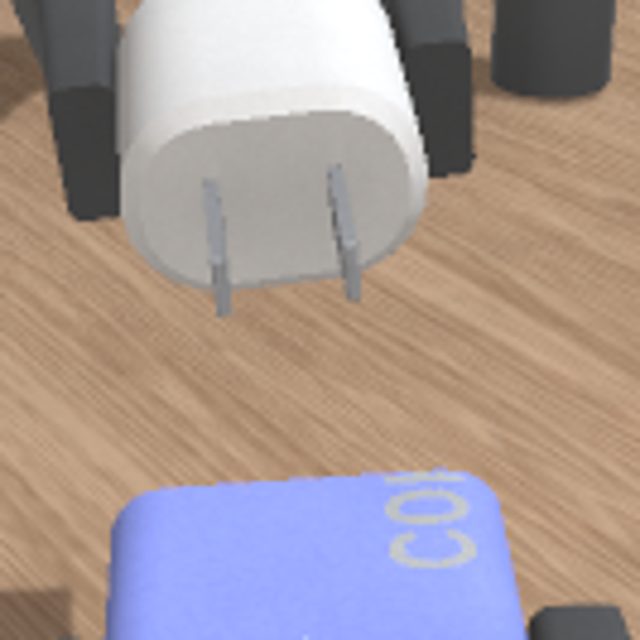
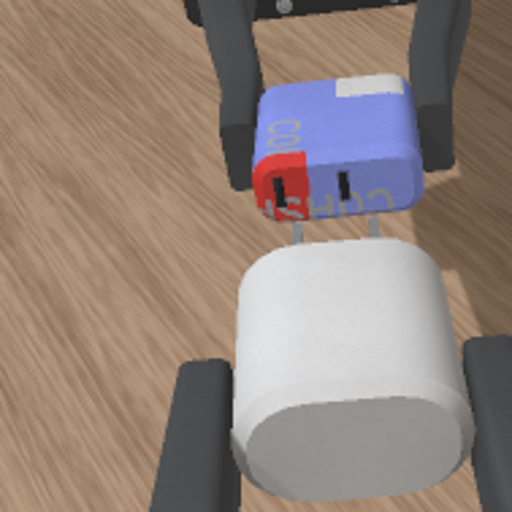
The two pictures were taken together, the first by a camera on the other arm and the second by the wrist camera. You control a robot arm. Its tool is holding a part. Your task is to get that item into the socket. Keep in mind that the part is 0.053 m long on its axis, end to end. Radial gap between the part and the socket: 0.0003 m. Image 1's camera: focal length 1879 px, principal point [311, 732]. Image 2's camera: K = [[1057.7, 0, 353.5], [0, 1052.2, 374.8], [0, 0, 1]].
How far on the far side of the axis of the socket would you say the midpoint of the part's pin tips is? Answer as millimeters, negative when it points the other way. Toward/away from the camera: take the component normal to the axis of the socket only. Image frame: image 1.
-8.6

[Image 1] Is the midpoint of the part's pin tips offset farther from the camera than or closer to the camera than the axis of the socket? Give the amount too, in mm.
8.6 mm closer

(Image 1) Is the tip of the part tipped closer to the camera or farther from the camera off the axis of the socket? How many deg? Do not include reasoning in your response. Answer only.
1.1° farther

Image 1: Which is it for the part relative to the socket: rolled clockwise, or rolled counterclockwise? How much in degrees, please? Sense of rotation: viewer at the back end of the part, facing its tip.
2.3° clockwise
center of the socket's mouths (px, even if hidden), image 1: [366, 531]
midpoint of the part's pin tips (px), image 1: [286, 281]
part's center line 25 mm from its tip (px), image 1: [270, 164]
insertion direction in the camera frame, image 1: [0.04, 0.66, -0.75]
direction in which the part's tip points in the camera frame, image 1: [0.08, 0.67, -0.74]
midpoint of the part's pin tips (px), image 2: [336, 235]
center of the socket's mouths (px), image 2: [311, 189]
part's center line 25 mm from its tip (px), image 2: [343, 323]
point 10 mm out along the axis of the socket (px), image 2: [311, 216]
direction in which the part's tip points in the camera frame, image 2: [-0.06, -0.64, 0.77]
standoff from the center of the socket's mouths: 30.2 mm
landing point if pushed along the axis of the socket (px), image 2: [334, 148]
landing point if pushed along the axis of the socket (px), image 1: [297, 454]

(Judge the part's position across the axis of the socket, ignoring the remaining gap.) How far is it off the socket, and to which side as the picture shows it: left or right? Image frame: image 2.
4.5 mm to the right
